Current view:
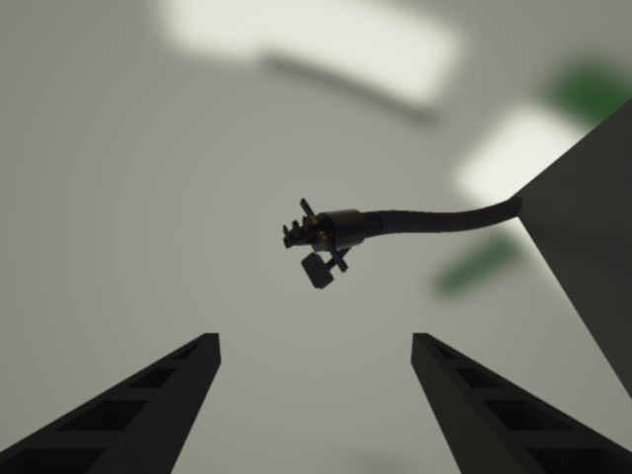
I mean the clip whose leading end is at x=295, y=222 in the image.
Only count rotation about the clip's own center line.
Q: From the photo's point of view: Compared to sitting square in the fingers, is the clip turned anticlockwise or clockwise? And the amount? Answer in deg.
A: Anticlockwise, 3.4 degrees
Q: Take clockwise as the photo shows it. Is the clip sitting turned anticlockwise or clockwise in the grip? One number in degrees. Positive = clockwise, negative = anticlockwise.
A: -3.4
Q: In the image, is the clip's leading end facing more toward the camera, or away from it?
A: Toward
